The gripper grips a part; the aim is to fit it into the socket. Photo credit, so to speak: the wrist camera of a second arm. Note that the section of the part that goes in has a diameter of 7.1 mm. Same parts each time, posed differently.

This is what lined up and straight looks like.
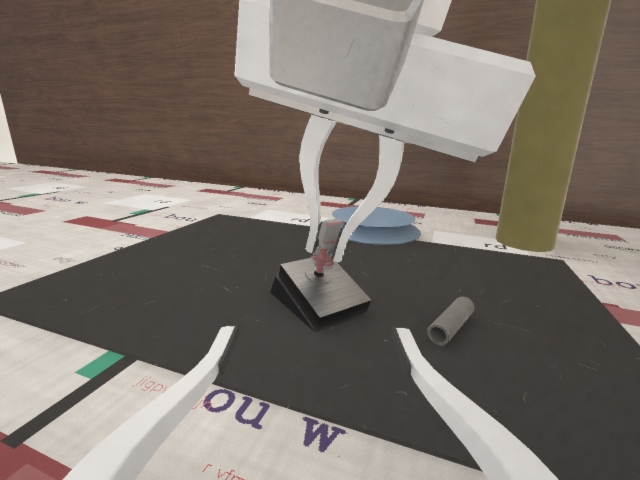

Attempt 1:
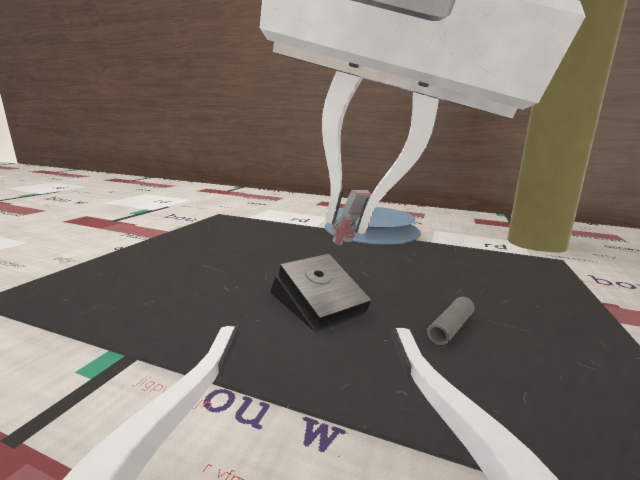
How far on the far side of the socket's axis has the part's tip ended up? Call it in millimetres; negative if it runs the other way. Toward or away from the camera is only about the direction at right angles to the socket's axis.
6.3

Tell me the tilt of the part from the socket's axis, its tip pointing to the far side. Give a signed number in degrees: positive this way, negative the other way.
1
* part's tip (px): (337, 241)
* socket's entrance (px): (318, 273)
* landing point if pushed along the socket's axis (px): (329, 270)
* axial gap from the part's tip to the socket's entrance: 26.2 mm

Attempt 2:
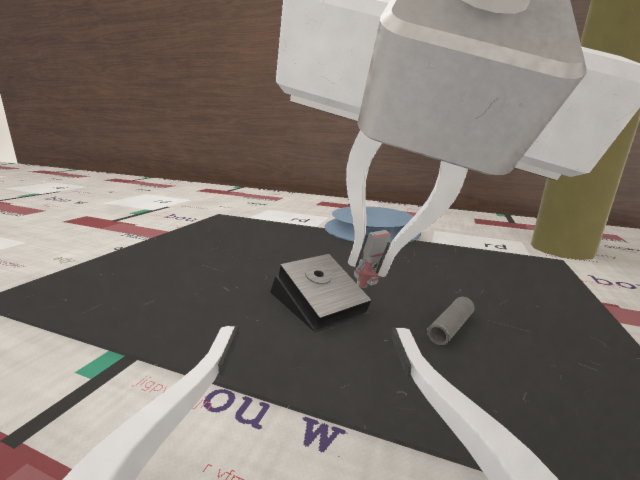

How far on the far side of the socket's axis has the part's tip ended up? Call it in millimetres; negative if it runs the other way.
-11.2

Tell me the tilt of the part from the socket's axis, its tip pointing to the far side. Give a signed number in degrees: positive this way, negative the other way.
0
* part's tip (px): (362, 284)
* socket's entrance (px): (318, 273)
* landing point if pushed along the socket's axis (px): (357, 297)
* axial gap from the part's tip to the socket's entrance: 11.7 mm

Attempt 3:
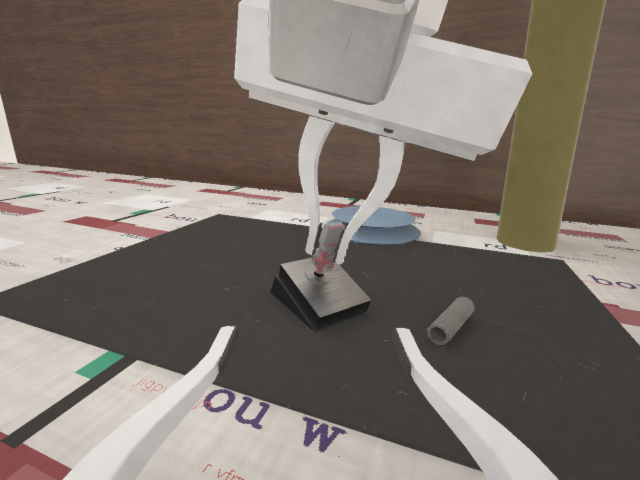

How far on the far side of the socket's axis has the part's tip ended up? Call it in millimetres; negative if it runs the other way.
0.0

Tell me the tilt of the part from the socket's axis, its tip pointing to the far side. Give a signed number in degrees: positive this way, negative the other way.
3
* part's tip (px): (319, 270)
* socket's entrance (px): (318, 273)
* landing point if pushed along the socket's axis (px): (318, 273)
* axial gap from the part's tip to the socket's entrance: 2.7 mm

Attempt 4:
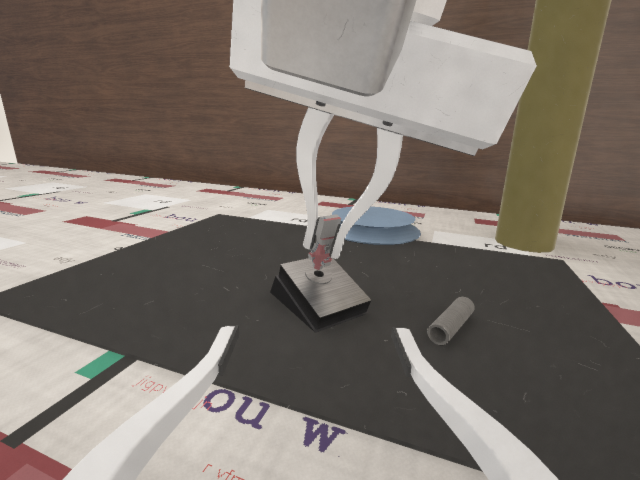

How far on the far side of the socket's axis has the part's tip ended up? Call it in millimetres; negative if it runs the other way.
-1.5

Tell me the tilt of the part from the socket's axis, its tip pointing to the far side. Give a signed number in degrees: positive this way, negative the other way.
0
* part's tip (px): (317, 266)
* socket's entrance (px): (318, 273)
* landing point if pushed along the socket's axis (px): (315, 274)
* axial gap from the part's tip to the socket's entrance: 6.9 mm

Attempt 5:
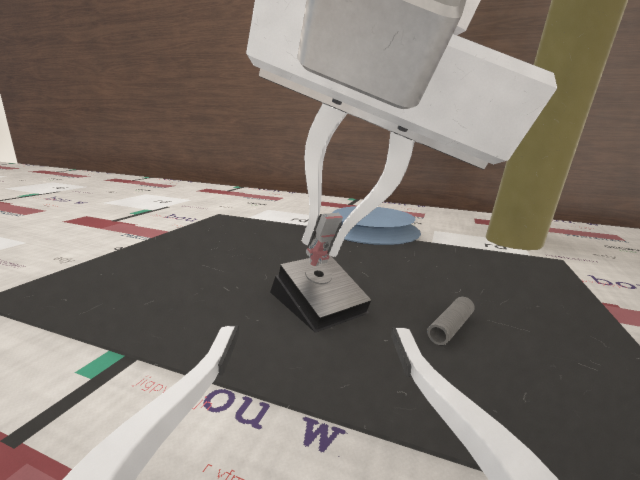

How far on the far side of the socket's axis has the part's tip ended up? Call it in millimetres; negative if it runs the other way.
-0.8

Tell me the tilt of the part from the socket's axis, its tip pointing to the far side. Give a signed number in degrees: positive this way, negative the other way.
1
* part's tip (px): (314, 262)
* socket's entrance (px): (318, 273)
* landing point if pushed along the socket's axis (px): (311, 272)
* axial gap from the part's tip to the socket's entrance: 8.8 mm

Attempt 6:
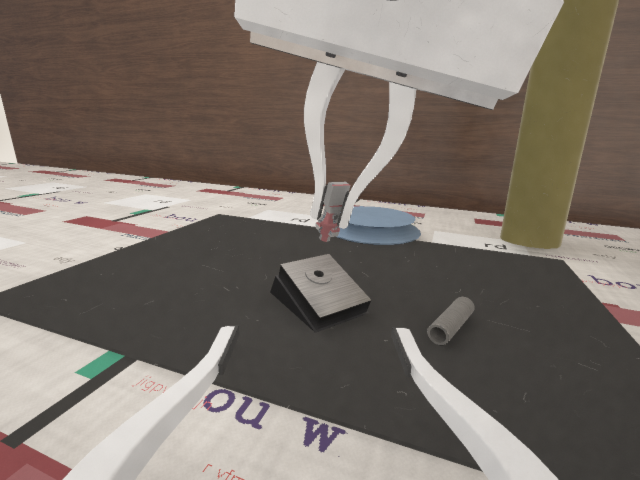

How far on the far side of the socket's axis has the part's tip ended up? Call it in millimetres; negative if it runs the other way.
2.3

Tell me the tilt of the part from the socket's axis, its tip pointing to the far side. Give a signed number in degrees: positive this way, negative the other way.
-2
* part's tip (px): (324, 238)
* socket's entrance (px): (318, 273)
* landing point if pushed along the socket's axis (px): (316, 270)
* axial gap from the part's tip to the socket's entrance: 28.1 mm

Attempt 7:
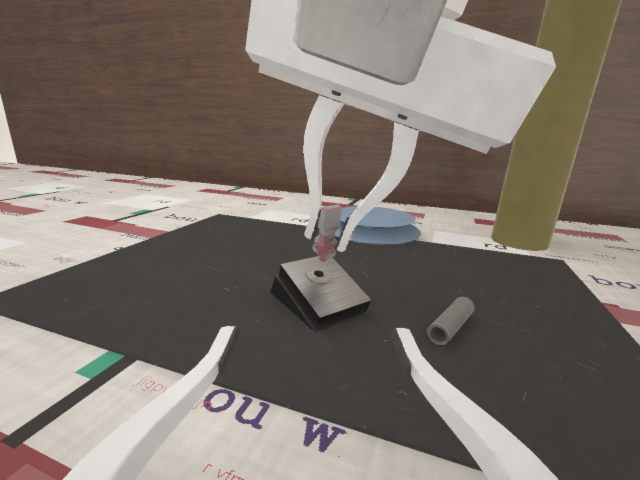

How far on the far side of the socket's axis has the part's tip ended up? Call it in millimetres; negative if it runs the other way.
1.6

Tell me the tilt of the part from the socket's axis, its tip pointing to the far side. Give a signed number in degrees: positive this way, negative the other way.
-1
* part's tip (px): (322, 259)
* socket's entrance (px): (318, 273)
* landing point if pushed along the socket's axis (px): (319, 272)
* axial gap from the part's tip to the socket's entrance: 12.1 mm
